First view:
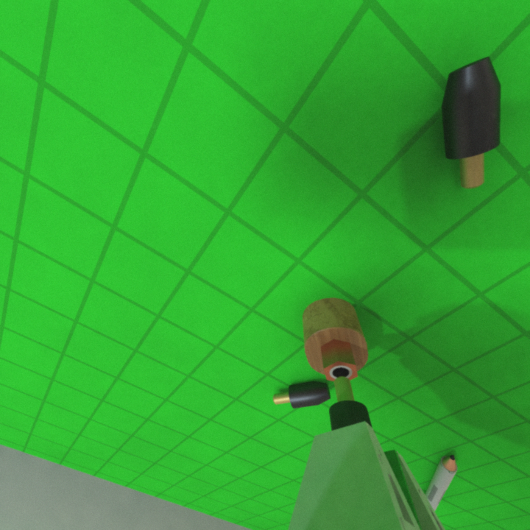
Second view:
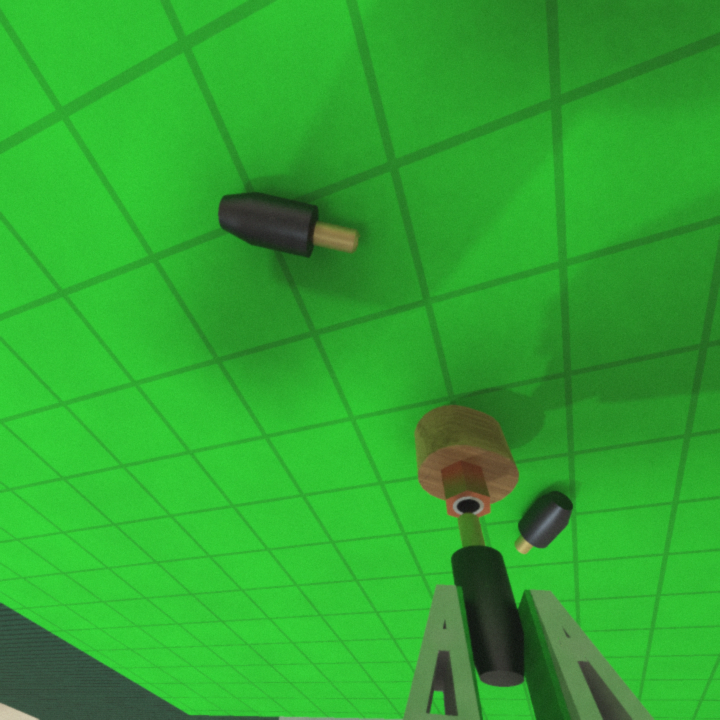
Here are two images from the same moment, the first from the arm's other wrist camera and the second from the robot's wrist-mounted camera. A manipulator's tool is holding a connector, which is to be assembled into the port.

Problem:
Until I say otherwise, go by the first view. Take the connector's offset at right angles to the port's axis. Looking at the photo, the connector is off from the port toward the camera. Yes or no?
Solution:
Yes
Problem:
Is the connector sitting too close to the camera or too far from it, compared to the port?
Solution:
Too close
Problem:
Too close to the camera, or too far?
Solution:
Too close.
